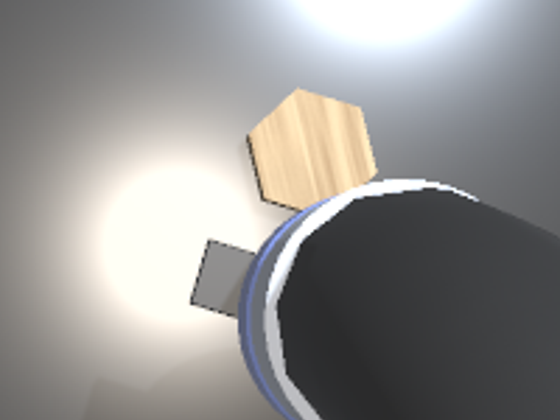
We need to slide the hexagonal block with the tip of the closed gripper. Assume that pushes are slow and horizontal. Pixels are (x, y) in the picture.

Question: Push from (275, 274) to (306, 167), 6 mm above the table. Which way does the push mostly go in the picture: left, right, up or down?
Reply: up

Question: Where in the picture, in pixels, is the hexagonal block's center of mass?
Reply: (310, 154)

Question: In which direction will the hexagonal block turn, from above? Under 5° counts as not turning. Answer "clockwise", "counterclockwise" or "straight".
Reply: straight
